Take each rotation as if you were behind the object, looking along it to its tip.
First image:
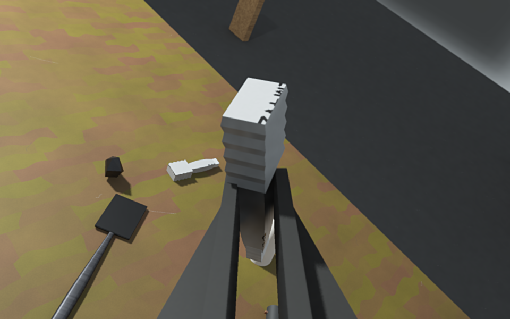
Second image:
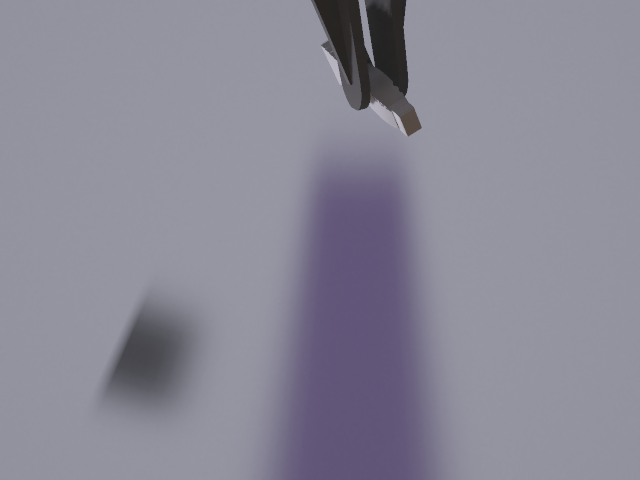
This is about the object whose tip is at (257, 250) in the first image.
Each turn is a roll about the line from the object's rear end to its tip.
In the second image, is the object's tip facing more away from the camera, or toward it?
toward

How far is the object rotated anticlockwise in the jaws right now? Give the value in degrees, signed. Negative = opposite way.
-19

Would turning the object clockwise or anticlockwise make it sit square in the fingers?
anticlockwise
